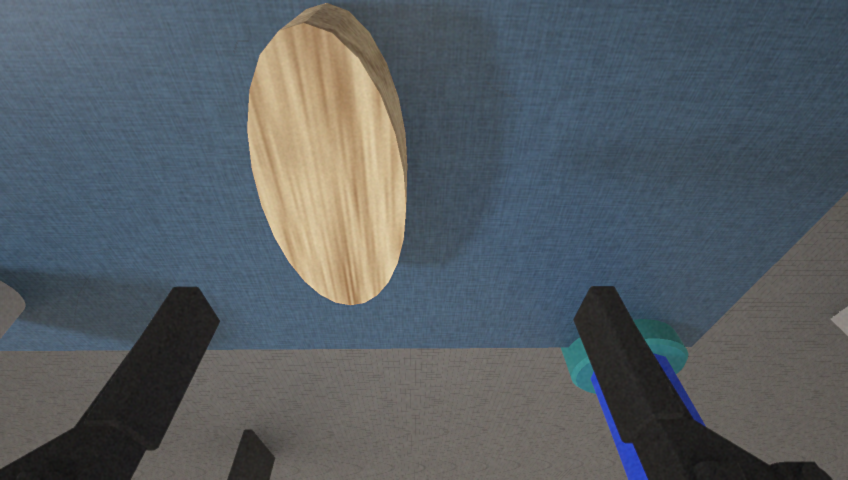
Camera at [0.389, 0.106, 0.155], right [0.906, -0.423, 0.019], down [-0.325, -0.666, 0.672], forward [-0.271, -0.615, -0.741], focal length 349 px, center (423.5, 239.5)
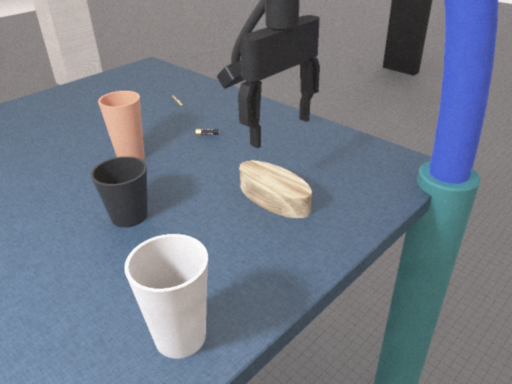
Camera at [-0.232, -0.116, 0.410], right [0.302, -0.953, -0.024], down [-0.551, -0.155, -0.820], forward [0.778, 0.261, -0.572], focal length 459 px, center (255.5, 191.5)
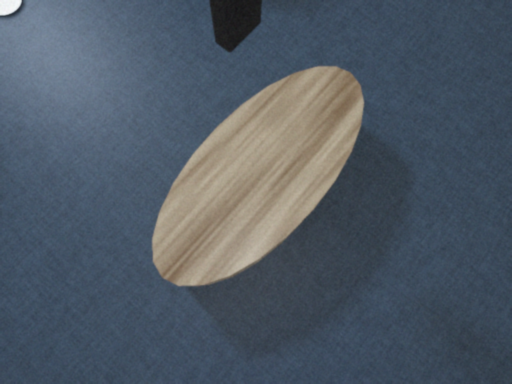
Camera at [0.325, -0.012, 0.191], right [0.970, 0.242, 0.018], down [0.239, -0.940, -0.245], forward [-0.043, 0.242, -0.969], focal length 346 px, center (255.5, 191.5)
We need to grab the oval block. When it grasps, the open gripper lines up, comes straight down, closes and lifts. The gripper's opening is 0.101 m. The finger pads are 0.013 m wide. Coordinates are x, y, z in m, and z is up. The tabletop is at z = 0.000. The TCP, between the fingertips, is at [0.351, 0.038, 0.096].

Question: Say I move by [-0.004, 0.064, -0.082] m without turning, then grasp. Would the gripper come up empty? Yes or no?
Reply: Yes

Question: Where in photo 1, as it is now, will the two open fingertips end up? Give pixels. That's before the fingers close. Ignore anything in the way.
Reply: [157, 4] and [457, 10]

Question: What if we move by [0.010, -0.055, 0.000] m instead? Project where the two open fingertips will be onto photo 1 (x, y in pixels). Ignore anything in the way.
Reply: [352, 381] and [629, 378]

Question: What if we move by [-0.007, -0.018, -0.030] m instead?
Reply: [270, 271] and [540, 270]

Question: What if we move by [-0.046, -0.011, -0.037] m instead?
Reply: [188, 277] and [438, 277]

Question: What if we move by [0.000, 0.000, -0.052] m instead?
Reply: [270, 194] and [533, 195]

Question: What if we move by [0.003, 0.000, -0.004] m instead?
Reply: [225, 290] and [587, 289]
